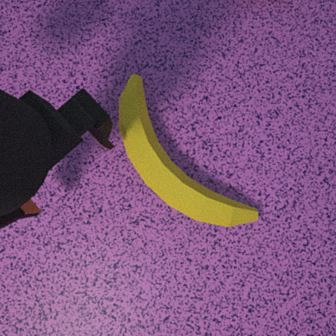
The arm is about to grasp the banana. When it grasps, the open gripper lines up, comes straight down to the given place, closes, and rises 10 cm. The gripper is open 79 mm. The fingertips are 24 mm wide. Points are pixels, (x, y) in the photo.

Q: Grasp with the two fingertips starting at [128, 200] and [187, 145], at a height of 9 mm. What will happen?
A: It's held firmly, and lifts cleanly.
